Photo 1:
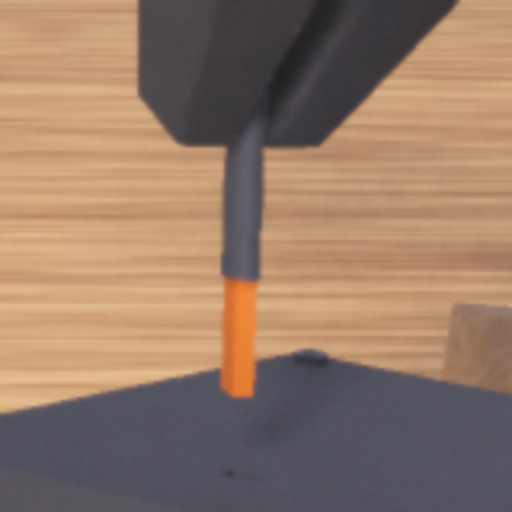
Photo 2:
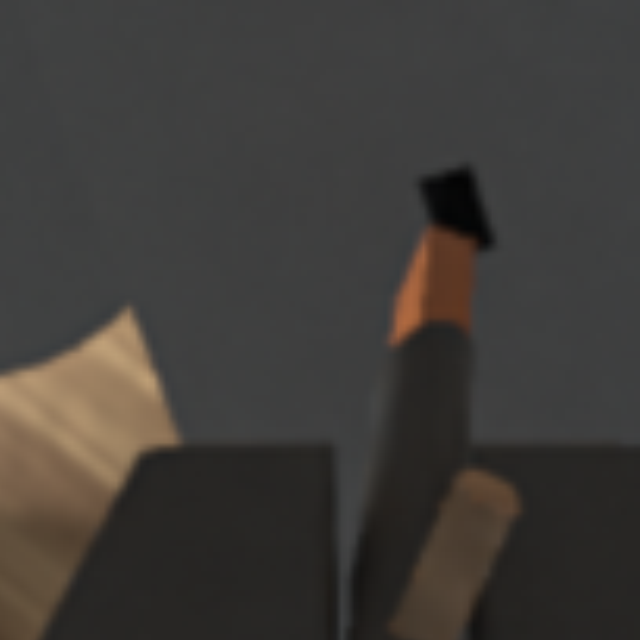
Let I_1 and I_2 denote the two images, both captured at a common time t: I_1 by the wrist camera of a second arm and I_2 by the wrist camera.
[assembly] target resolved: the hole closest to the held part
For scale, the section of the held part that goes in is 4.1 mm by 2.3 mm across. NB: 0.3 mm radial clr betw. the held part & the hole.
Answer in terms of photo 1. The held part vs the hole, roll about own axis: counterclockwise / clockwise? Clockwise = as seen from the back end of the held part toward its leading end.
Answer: Clockwise

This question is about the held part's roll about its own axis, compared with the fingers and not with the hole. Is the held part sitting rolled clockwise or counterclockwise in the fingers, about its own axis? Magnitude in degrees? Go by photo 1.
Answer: 21° clockwise

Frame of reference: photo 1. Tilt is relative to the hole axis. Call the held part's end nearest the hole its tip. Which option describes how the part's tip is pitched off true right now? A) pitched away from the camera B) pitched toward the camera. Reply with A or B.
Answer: A

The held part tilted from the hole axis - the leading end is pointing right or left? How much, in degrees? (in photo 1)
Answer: 2° right

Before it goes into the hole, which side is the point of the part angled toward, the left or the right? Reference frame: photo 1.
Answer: It's angled toward the right.

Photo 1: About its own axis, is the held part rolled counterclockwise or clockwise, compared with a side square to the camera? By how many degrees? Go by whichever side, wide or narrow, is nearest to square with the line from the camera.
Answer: Unclear from this view: probably between 10° clockwise and 30° counterclockwise. A closer look or another angle would help.
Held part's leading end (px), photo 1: [236, 392]
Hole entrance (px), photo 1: [243, 476]
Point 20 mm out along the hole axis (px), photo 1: [255, 288]
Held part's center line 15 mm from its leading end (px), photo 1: [241, 248]
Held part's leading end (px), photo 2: [436, 270]
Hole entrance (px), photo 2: [457, 213]
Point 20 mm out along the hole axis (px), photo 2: [461, 386]
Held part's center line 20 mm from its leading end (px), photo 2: [417, 466]
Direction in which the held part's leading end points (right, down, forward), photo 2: [0.05, -0.35, 0.93]
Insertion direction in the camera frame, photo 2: [0.01, -0.35, 0.94]
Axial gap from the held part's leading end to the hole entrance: 0.0090 m
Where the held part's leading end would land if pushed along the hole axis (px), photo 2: [436, 199]
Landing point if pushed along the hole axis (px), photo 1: [231, 475]
